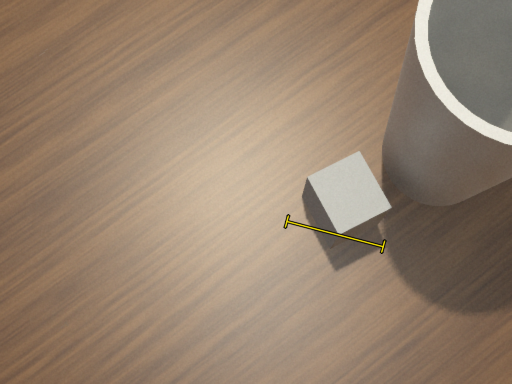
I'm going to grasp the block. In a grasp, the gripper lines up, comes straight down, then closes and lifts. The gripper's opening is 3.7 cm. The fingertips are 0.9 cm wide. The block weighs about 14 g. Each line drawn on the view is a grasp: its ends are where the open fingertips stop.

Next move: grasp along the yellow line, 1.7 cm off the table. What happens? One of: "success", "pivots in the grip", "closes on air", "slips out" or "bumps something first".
slips out
